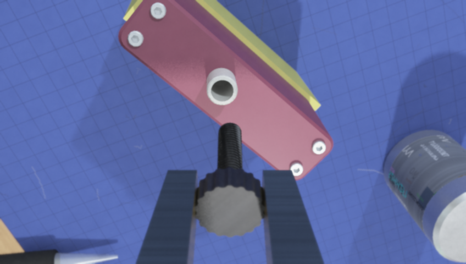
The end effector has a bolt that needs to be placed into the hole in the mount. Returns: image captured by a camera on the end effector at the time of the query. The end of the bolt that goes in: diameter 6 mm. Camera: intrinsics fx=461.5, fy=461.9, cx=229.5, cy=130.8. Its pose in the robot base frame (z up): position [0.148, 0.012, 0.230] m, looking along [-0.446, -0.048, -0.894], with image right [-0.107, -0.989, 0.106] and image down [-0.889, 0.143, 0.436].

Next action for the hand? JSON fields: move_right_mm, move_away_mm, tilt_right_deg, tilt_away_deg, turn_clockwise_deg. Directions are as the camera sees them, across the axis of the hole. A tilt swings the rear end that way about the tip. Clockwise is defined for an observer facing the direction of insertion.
{"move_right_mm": -0.7, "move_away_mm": -0.4, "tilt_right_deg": 4, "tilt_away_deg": -11, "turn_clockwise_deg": 0}
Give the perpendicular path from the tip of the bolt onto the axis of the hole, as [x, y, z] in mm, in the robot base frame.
[0.4, 0.7, -0.1]
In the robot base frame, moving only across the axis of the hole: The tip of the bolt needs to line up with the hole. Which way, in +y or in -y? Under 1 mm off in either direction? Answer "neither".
neither
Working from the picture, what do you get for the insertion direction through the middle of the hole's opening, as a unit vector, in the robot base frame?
[-0.05, -0.05, -1.00]
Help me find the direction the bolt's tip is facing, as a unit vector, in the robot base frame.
[0.13, -0.12, -0.98]
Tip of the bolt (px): (229, 131)
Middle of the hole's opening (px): (222, 90)
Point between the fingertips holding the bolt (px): (229, 181)
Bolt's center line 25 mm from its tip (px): (229, 199)
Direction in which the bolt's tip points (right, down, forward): [0.00, -0.56, 0.83]
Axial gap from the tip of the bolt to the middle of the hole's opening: 31.9 mm
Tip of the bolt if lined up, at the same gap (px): (227, 130)
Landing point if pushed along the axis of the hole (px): (224, 91)
